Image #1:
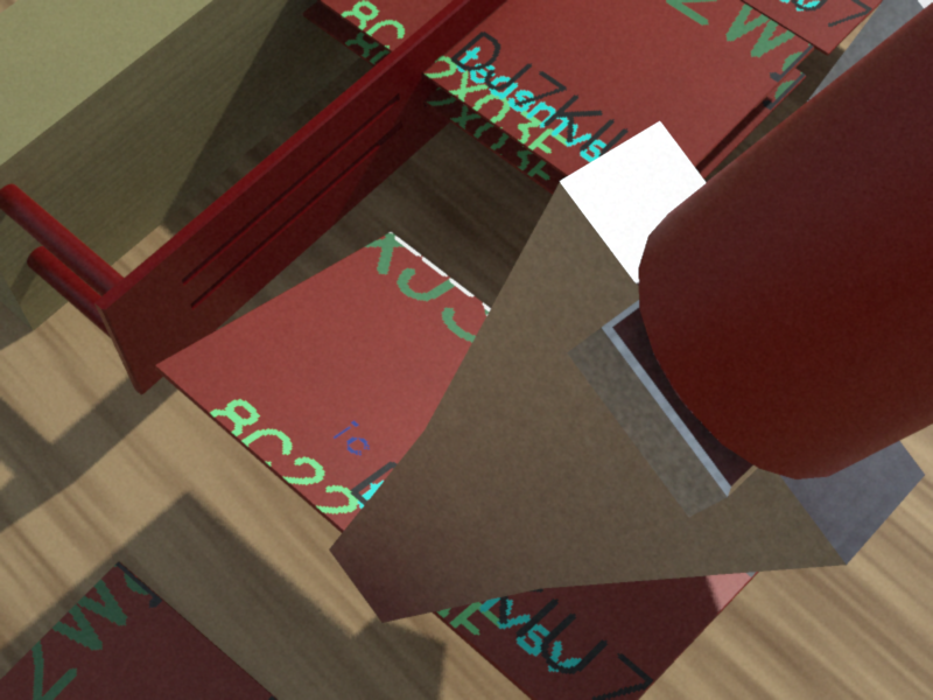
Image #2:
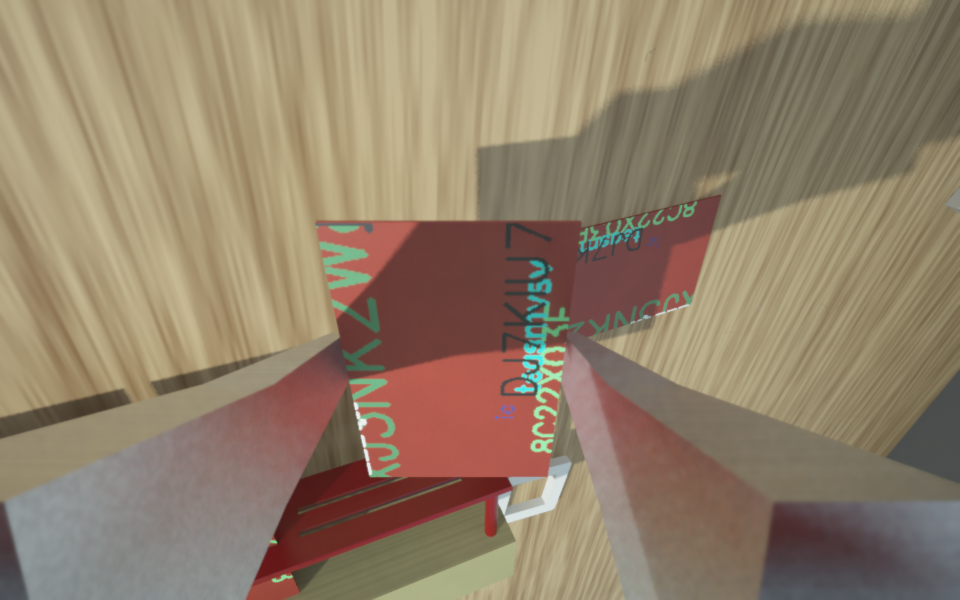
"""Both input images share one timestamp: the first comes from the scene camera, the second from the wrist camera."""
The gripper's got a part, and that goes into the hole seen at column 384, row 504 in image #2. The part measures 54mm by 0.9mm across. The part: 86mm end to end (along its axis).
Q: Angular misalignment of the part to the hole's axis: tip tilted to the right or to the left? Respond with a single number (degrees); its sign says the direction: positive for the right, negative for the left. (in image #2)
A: 0.1
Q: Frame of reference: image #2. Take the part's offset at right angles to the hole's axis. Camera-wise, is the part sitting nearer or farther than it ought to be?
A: nearer
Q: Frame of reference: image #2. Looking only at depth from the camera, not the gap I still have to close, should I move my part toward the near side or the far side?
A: Toward the far side.
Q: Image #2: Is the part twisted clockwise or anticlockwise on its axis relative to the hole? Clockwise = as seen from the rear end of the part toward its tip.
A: Clockwise
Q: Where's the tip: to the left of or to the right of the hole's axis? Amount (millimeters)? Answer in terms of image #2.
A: Right, 24.3 mm
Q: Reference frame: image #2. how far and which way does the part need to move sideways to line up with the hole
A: 24.3 mm left
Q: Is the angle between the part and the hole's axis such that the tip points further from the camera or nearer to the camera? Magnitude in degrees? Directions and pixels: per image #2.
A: Nearer, 0.5°
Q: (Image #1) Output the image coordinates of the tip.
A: [280, 295]
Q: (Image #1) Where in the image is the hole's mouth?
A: [295, 186]
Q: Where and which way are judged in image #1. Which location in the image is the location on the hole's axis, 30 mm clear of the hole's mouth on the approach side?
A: [415, 279]
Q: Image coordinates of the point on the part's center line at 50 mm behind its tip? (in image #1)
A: [510, 482]
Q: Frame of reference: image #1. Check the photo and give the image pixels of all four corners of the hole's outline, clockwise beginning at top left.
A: [182, 279], [398, 93], [399, 100], [184, 285]
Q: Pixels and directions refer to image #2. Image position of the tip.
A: [459, 476]
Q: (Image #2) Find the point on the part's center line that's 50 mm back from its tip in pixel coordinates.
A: [453, 353]
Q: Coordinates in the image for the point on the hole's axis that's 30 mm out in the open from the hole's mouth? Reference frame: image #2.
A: [373, 448]
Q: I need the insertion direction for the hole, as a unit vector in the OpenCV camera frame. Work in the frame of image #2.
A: [0.00, 0.81, 0.59]
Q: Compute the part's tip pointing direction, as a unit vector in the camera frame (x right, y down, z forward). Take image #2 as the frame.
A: [0.00, 0.81, 0.59]
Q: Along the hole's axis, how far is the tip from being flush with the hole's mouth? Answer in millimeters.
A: 21.6 mm
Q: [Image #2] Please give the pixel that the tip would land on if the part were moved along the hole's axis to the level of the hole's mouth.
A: [460, 515]
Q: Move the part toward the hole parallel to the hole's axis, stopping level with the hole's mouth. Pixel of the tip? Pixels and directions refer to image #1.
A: [191, 222]
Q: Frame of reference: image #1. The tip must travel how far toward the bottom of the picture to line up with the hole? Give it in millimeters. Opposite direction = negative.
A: -16.2
